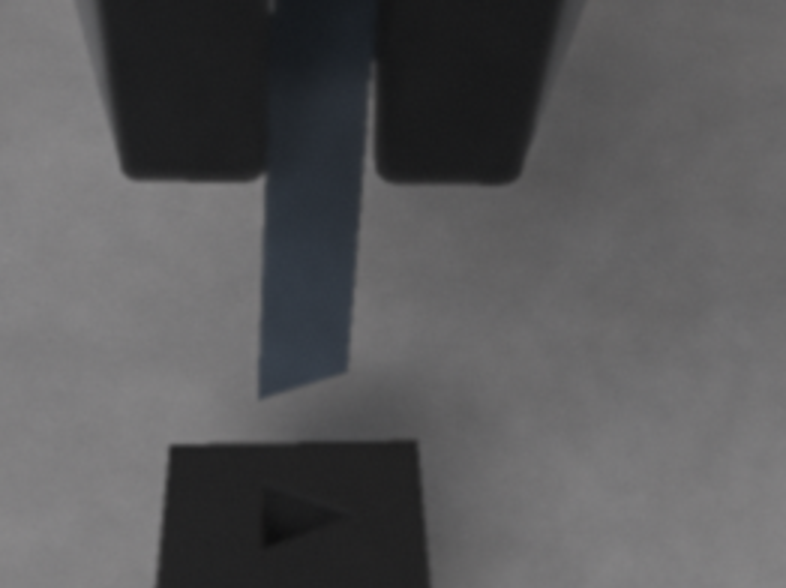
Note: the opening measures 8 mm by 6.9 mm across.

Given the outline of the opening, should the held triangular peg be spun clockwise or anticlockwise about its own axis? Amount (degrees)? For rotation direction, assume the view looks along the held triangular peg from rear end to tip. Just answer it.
0 degrees
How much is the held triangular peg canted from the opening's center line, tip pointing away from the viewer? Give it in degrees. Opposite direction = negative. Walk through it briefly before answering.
If it were straight, the held triangular peg would be seen about 56° from end-on
It's seen about 54° from end-on
Its rear end leans 56 - 54 = 2° toward the viewer, so its tip points away from the viewer
Answer: 2
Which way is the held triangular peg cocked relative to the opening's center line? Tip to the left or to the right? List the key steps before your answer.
Tip at (288, 370)
20 mm back along its center line: (301, 114)
If it were straight, that would be at (281, 108)
The difference has a component of 19.5 px to the right
At about 15.7 px/mm, that's 19.5 / 15.7 = 1.2 mm
Its rear end leans asin(1.2 / 20) = 3° that way, so its tip points to the left
Answer: left
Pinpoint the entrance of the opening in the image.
(292, 514)
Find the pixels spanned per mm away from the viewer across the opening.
8.1
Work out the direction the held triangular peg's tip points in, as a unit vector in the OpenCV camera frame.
[-0.03, 0.73, 0.68]
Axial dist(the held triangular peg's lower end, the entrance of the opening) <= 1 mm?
no
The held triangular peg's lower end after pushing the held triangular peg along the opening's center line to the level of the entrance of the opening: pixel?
(292, 514)
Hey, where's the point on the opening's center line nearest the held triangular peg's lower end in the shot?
(289, 369)
